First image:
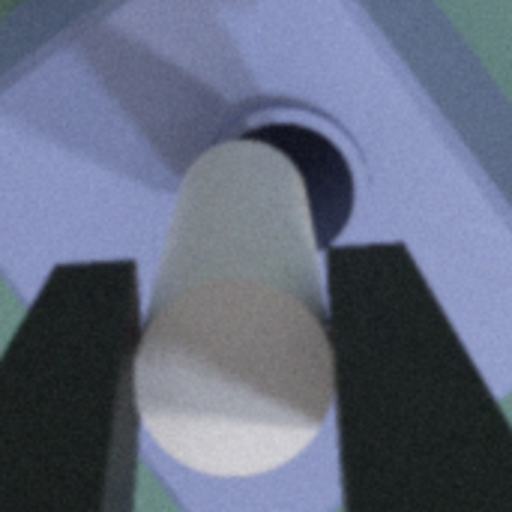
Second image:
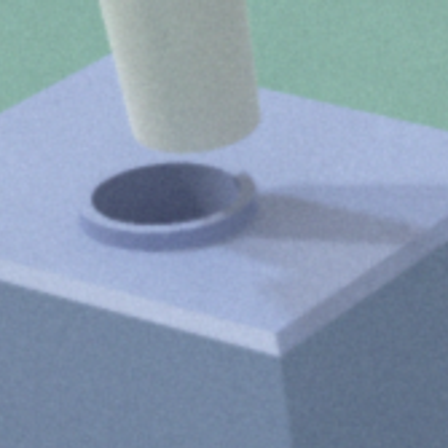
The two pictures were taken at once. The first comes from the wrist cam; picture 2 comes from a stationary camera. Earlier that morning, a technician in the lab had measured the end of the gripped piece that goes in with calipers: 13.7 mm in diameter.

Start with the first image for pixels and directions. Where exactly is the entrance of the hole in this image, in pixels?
(283, 191)
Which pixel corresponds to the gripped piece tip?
(242, 203)
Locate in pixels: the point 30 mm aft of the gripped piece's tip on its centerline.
(236, 336)
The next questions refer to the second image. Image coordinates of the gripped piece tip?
(197, 122)
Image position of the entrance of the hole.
(166, 193)
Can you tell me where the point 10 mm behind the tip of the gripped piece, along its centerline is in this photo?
(177, 23)
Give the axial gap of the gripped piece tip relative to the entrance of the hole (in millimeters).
7.2 mm
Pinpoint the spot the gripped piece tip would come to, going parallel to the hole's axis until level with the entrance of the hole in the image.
(207, 193)
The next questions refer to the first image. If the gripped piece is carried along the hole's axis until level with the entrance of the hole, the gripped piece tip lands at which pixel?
(247, 175)
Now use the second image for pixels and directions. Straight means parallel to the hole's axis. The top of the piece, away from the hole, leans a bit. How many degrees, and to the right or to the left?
3° to the left
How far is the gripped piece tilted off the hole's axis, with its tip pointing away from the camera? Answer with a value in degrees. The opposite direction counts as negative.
4
